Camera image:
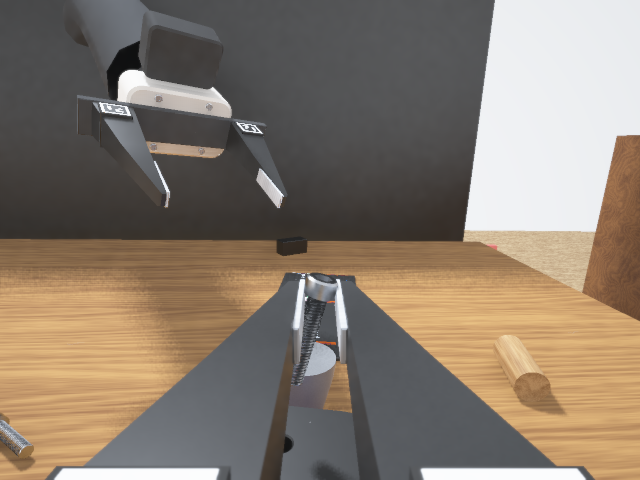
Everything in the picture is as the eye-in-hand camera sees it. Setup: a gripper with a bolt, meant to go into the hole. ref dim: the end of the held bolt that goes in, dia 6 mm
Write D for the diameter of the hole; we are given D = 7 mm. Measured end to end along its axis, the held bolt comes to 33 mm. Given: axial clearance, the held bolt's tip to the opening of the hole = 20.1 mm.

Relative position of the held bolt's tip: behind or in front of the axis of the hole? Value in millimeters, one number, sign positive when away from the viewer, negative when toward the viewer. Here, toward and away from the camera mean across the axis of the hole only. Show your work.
Lower end at x=293, y=380, hole at x=281, y=443
Gap along the axis ≈ 20.1 mm
Pushed straight in, it lands at x=292, y=436
Its miss has a component of 6.6 px away from the viewer
Scale that way ≈ 2.46 px/mm
Offset = 6.6 / 2.46 = 2.7 mm
Final answer: 2.7

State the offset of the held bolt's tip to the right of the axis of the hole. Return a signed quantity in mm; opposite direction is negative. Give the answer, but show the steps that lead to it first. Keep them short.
Lower end at x=293, y=380, hole at x=281, y=443
Gap along the axis ≈ 20.1 mm
Pushed straight in, it lands at x=292, y=436
Its miss has a component of 11.0 px to the right
Scale that way ≈ 3.24 px/mm
Offset = 11.0 / 3.24 = 3.4 mm
Final answer: 3.4

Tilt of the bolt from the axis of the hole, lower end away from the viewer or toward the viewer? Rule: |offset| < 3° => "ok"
ok

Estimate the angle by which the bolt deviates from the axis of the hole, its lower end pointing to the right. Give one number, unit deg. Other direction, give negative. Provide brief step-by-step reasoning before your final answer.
Lower end at x=293, y=380
30 mm back along its center line: x=320, y=289
If it were straight, that would be at x=294, y=287
The difference has a component of 25.5 px to the right
At about 3.53 px/mm, that's 25.5 / 3.53 = 7.2 mm
Its back end leans asin(7.2 / 30) = 14° that way, so its lower end points to the left
Final answer: -14
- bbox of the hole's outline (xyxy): [269, 434, 292, 452]
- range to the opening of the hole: 13.2 cm
